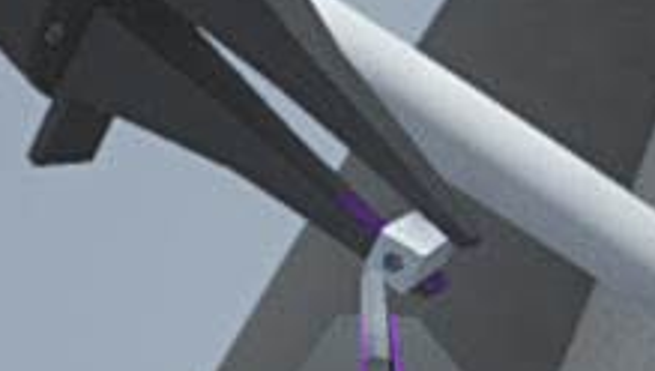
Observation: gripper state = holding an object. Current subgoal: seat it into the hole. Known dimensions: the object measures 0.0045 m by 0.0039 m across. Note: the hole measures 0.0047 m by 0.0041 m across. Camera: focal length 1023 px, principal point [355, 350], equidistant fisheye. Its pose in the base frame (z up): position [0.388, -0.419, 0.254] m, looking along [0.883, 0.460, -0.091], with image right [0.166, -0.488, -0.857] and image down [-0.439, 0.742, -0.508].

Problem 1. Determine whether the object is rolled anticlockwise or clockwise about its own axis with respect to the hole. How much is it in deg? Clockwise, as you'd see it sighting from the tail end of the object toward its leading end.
Can't tell exactly from this view: probably between 11° clockwise and 22° anticlockwise. I'd look again from closer, or from another side.
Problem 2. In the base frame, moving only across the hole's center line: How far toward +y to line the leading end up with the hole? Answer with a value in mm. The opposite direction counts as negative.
-1
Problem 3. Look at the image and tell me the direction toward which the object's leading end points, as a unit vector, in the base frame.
[0.98, 0.18, 0.09]
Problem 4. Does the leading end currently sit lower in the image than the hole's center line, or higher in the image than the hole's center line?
Lower
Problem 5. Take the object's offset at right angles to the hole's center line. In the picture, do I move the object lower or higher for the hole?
Move it higher in the picture.
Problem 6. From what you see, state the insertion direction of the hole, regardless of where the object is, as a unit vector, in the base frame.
[0.97, 0.00, -0.24]
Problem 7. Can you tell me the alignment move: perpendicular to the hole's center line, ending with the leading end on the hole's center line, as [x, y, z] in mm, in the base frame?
[0.0, -1.3, 0.0]
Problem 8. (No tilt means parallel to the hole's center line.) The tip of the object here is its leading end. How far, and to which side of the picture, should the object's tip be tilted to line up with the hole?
21° to the right
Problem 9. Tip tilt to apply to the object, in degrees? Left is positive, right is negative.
-21°
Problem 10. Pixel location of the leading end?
[372, 279]
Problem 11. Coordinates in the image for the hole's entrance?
[392, 262]
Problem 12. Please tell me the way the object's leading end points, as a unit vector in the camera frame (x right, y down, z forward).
[0.00, -0.34, 0.94]
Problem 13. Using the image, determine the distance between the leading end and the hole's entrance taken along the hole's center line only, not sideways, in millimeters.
10 mm
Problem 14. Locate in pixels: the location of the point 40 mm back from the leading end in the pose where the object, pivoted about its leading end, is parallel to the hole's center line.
[280, 344]
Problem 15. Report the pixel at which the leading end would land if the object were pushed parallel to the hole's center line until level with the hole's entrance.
[389, 267]
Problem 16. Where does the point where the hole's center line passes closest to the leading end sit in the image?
[375, 274]
